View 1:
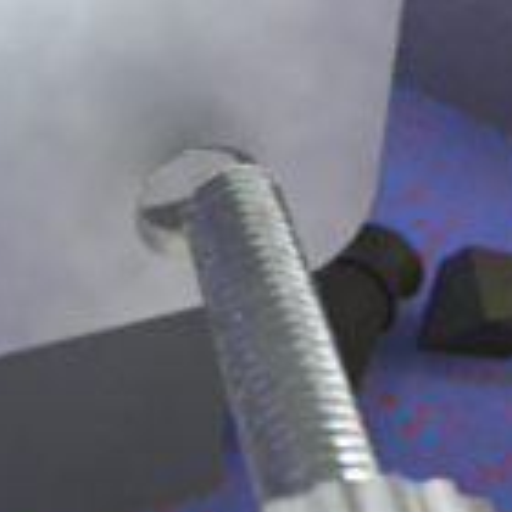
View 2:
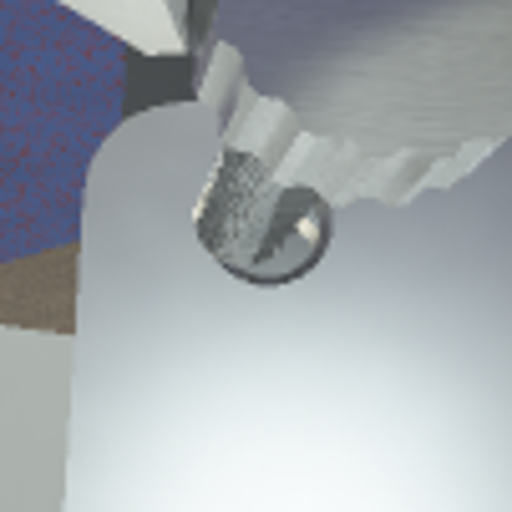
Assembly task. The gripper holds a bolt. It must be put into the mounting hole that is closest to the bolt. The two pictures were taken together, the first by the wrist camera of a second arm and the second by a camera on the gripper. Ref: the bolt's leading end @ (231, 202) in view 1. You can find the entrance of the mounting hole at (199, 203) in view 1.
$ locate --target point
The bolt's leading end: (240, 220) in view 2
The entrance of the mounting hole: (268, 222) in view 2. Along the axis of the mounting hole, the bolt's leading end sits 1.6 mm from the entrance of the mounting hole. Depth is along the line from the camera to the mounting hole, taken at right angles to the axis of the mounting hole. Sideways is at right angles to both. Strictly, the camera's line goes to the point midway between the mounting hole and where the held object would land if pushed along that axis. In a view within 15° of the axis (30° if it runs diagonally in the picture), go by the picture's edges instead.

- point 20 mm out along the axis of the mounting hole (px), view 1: (253, 285)
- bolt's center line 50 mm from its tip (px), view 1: (307, 452)
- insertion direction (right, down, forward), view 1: [-0.34, -0.59, 0.73]
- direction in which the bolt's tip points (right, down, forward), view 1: [-0.13, -0.63, 0.76]
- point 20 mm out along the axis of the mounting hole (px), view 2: (266, 185)
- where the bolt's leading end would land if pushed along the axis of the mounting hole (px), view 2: (241, 223)
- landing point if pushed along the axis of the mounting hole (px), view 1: (226, 196)

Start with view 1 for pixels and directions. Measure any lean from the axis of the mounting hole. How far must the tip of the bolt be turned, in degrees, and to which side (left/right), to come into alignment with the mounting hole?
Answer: 11 degrees, left

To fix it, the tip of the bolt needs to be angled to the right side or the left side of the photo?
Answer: It needs to be angled to the left side.

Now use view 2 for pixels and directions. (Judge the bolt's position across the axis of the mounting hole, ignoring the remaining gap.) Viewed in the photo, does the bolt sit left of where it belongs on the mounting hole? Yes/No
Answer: Yes

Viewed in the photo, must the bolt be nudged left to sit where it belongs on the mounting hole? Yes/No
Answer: No
